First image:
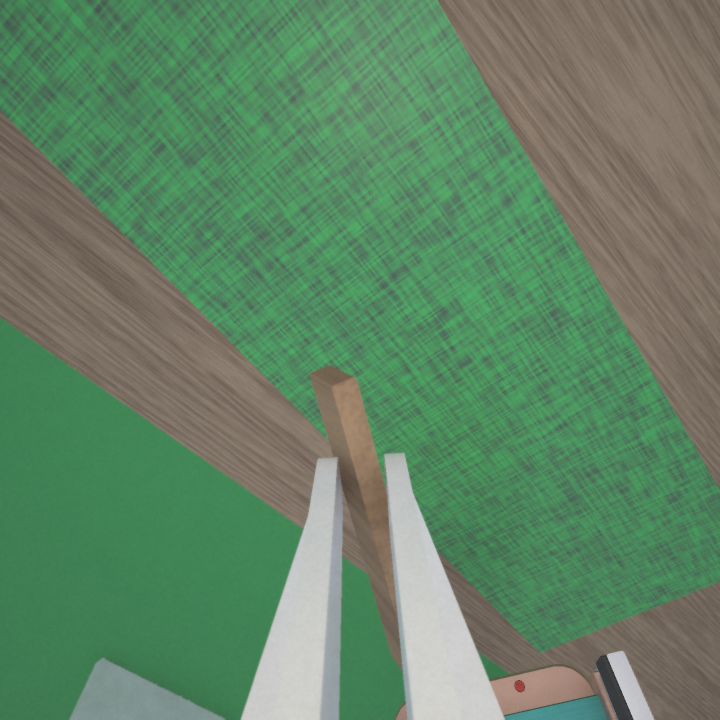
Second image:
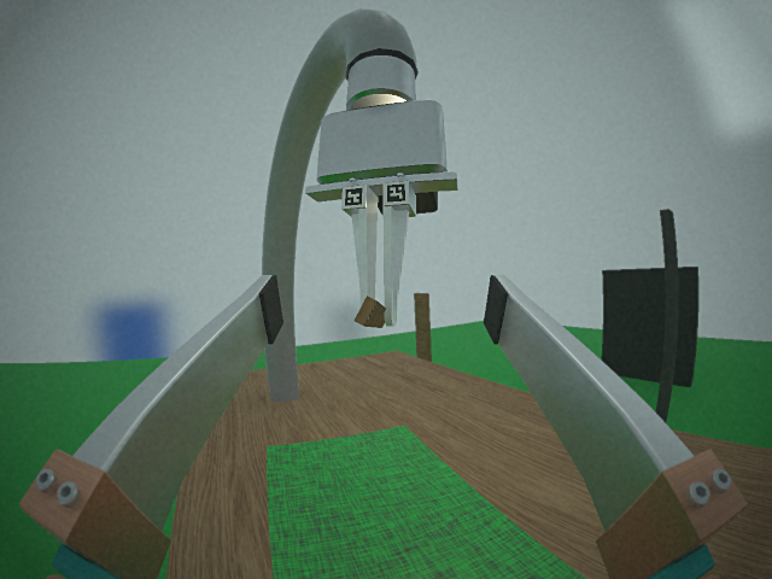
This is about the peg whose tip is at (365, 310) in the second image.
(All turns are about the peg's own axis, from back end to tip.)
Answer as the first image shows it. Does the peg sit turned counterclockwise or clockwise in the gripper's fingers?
Counterclockwise
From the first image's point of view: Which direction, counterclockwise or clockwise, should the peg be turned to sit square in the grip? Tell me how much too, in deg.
Clockwise, 26 degrees
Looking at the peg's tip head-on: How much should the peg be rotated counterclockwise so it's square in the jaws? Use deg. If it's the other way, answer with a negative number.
26
